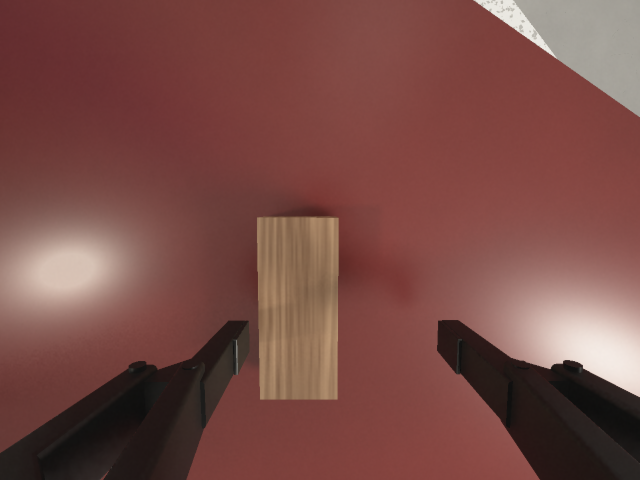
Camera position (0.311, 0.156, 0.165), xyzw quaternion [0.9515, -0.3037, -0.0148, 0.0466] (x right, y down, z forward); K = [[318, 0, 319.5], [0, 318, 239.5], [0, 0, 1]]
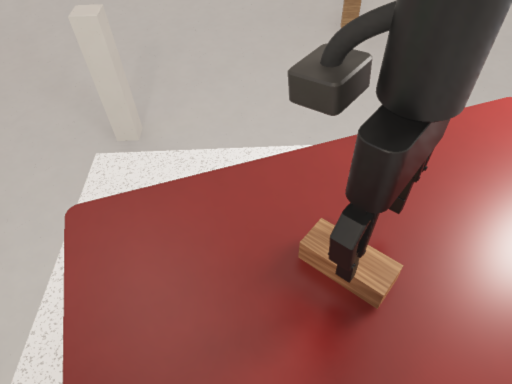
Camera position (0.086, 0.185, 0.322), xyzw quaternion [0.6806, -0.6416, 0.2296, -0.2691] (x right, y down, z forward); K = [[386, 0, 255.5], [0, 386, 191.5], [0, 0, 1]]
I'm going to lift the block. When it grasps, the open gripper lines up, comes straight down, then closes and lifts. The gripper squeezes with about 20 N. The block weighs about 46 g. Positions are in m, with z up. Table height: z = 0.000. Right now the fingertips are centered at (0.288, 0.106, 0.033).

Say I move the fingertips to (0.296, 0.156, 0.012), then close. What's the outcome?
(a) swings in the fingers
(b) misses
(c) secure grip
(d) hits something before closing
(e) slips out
c

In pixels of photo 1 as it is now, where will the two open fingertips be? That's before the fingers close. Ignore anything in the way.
(209, 228) and (378, 227)

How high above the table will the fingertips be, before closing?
0.012 m

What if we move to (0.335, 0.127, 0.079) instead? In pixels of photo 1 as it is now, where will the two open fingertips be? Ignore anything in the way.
(305, 246) and (602, 245)

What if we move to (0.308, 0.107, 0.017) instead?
(288, 296) and (457, 296)
